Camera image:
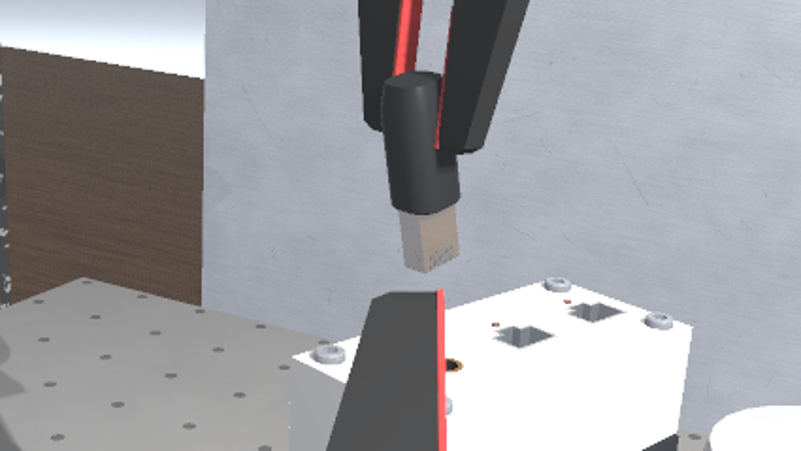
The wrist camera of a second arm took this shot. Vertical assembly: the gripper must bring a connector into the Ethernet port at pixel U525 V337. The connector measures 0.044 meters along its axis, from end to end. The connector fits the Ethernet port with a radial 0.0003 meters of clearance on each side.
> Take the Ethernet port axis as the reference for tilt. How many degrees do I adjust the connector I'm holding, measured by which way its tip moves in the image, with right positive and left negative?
-9°
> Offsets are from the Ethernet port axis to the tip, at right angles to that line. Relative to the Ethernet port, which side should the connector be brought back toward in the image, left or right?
Right
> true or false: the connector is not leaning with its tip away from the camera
false
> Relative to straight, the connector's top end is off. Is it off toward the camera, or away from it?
toward
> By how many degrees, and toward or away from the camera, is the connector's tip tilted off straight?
8 degrees, away from the camera.
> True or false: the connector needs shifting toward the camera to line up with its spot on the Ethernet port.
True
